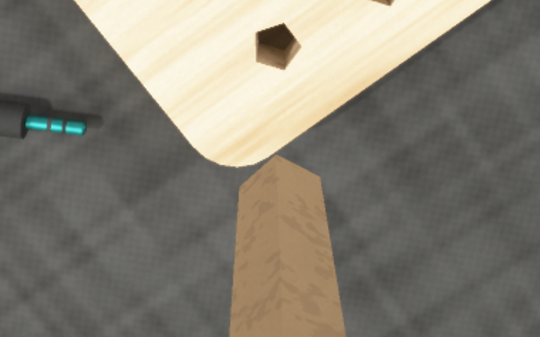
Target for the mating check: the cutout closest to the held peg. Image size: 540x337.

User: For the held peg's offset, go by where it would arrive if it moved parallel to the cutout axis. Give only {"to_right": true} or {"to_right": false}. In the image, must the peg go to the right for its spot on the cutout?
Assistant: {"to_right": false}

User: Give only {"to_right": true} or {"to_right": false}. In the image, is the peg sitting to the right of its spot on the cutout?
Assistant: {"to_right": true}

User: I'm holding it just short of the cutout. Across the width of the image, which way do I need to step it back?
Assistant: To the left.

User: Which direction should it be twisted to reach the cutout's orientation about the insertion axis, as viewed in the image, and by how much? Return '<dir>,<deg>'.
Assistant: clockwise,25
